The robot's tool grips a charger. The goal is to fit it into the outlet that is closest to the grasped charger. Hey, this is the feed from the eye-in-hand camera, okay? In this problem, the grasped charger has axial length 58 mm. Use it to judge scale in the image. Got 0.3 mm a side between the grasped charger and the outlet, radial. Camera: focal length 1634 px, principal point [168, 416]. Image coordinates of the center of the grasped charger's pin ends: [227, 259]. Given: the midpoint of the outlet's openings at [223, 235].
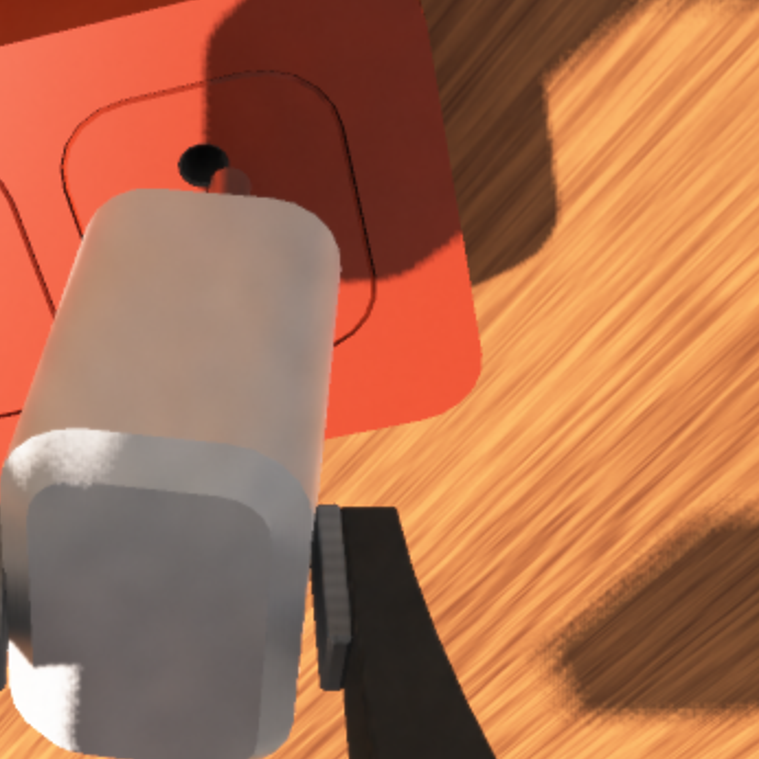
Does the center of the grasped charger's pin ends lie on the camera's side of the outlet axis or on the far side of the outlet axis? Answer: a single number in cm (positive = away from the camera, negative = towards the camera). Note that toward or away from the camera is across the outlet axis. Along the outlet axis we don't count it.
-0.14

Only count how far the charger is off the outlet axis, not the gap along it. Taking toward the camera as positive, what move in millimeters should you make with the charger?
-1.4 mm

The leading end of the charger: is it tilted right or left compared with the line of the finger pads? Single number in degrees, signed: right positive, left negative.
9

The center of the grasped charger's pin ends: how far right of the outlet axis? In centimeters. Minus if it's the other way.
0.03

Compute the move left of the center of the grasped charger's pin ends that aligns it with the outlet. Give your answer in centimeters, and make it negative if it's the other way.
0.03

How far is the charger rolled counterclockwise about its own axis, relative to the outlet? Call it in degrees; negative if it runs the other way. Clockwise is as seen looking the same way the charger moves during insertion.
-15

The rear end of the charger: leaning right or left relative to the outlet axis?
Left

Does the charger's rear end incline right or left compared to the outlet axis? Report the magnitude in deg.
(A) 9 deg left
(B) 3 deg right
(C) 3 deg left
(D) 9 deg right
A

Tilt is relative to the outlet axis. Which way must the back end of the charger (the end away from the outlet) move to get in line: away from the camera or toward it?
Away from the camera

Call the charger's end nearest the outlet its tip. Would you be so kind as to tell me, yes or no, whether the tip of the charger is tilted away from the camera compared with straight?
Yes

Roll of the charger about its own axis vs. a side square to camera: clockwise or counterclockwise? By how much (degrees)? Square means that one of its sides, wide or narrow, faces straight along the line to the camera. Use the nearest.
Counterclockwise, 8 deg
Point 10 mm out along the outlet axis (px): [226, 287]
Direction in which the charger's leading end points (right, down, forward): [0.14, -0.60, 0.78]
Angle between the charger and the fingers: 14 deg
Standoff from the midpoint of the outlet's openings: 0.67 cm
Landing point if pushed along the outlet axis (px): [225, 224]
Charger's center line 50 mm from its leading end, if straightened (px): [250, 595]
